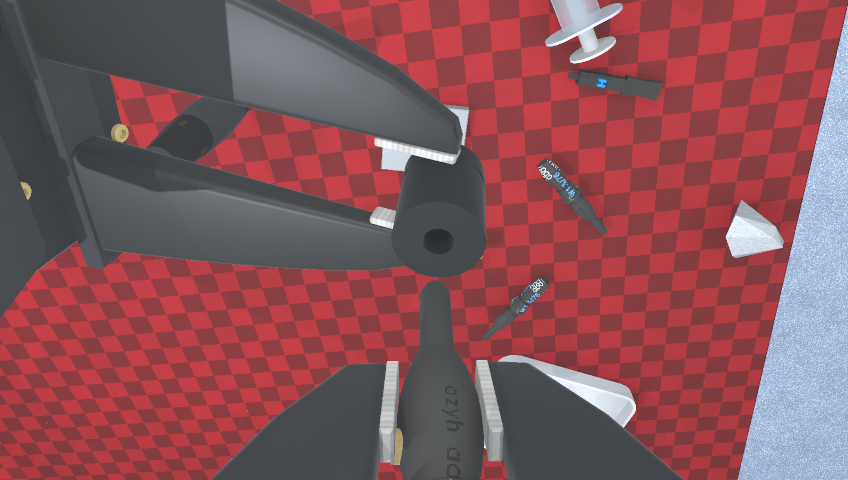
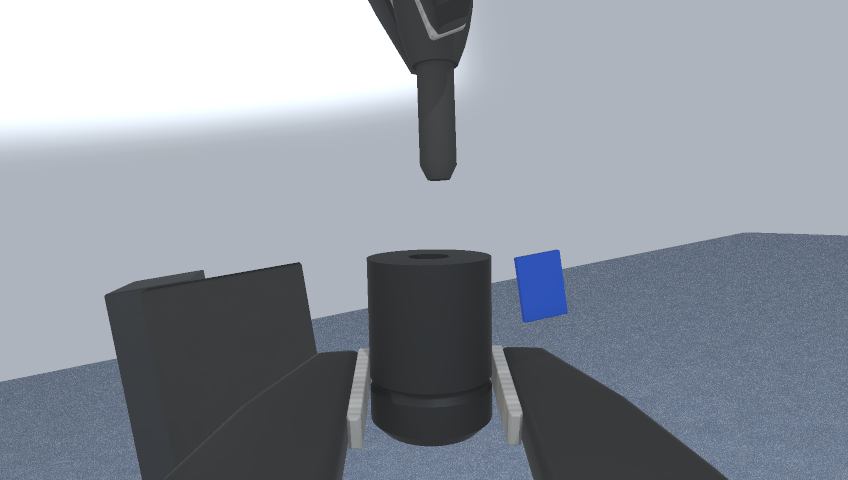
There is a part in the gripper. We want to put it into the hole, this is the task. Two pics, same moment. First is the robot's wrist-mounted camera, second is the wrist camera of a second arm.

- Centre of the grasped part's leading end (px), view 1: (434, 287)
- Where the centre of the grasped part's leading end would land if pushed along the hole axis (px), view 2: (439, 256)
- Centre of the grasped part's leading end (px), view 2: (438, 179)
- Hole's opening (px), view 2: (428, 256)
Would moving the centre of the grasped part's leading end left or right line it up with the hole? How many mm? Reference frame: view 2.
1.5 mm left
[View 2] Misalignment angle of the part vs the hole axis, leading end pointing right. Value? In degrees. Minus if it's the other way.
+1
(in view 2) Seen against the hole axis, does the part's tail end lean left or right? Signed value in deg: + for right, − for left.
-1
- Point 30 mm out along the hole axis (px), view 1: (426, 374)
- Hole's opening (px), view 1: (438, 241)
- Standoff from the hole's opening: 10.5 mm
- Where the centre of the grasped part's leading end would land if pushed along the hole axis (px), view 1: (438, 248)
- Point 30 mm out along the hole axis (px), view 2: (424, 30)
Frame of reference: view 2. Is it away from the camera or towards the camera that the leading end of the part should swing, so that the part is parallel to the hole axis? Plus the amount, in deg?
5° away
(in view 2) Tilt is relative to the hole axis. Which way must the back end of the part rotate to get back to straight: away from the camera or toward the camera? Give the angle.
Toward the camera, 5°
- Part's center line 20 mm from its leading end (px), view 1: (438, 384)
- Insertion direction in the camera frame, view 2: [0.02, 0.99, 0.10]
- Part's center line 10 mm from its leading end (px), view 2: (436, 105)
